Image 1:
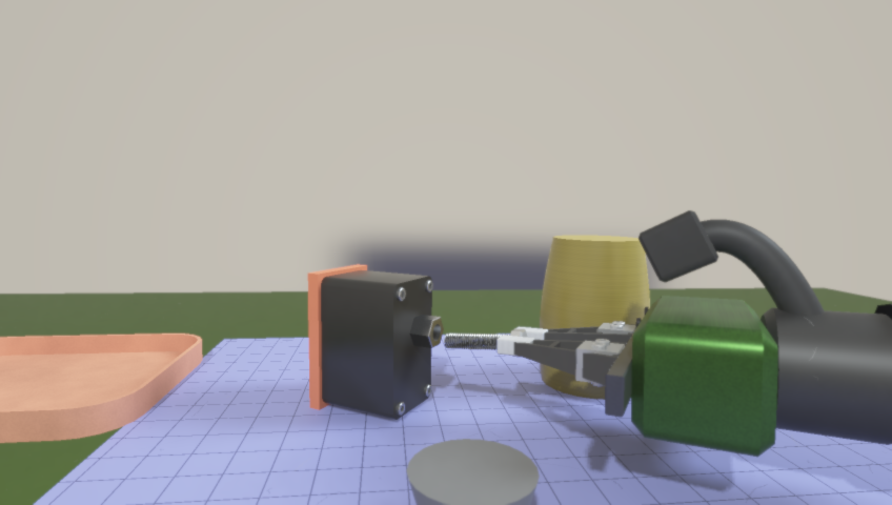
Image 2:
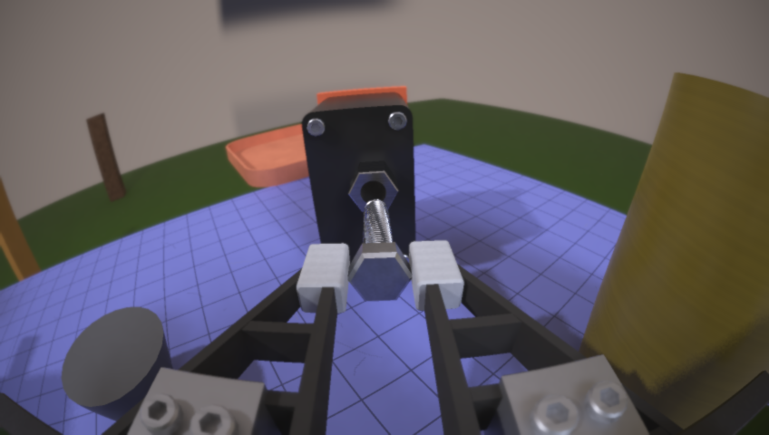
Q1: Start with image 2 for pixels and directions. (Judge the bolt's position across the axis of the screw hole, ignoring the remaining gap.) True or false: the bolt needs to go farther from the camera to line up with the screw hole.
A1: False
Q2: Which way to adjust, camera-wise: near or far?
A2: Near.
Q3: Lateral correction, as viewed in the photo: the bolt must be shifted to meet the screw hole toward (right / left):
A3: Left
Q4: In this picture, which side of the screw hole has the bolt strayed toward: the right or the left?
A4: It has strayed toward the right.
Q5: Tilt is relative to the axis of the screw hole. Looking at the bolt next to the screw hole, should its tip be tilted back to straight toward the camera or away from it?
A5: Its tip should be tilted back toward the camera.
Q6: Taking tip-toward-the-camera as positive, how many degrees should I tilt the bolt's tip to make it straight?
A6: 6.3 degrees
